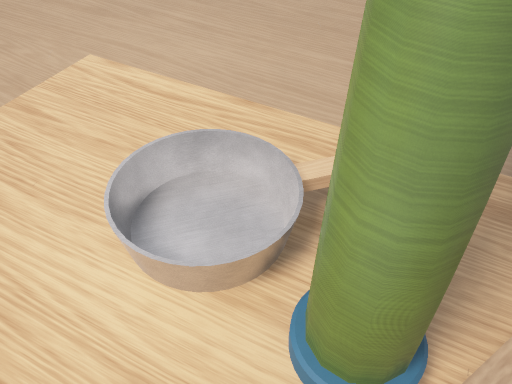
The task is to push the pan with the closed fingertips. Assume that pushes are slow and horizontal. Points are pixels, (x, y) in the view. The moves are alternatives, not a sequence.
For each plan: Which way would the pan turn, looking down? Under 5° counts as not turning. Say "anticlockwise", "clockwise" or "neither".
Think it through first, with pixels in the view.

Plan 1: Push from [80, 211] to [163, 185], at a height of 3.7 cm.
Center of mass: [216, 210]
Looking along the push, its line passes 2.6 cm left of the center of mass.
Pushing on the left turns it clockwise.
Answer: clockwise

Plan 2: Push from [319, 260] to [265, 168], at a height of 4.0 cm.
Center of mass: [216, 210]
Looking along the push, its line passes 4.8 cm right of the center of mass.
Pushing on the right turns it counterclockwise.
Answer: anticlockwise

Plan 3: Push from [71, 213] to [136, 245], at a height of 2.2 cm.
Center of mass: [216, 210]
Looking along the push, its line passes 6.7 cm right of the center of mass.
Pushing on the right turns it counterclockwise.
Answer: anticlockwise

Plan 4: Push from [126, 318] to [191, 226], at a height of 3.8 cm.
Center of mass: [216, 210]
Looking along the push, its line passes 0.1 cm right of the center of mass.
That leaves almost no lever to turn it.
Answer: neither
